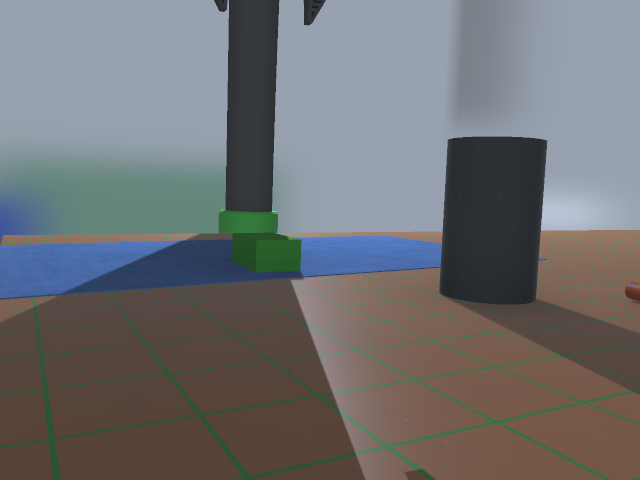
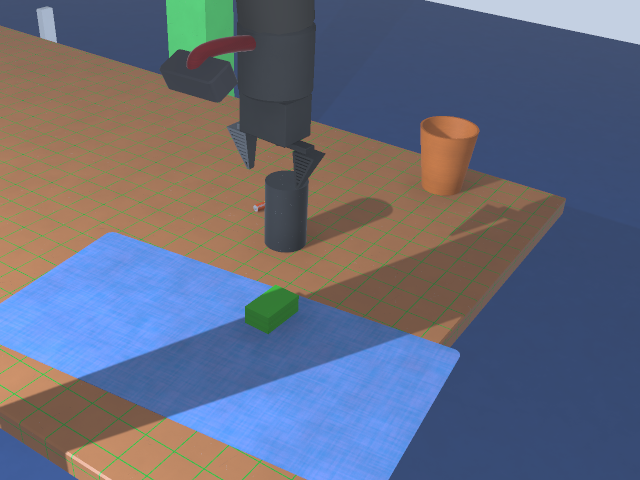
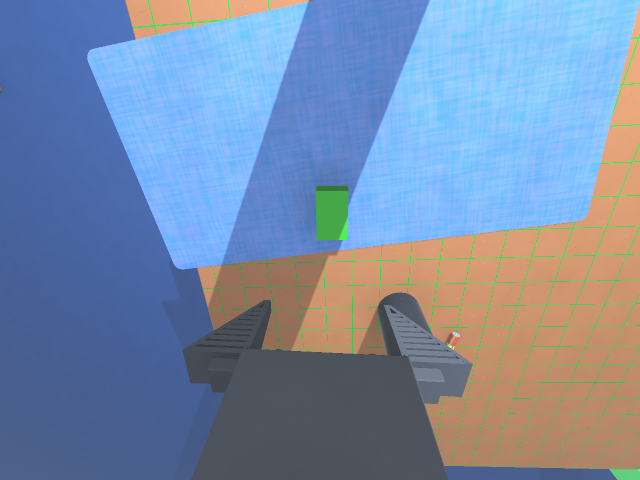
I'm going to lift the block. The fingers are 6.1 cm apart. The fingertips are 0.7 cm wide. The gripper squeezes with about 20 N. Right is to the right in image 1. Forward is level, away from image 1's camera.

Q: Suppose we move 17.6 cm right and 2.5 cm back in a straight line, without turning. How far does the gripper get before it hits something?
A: All the way
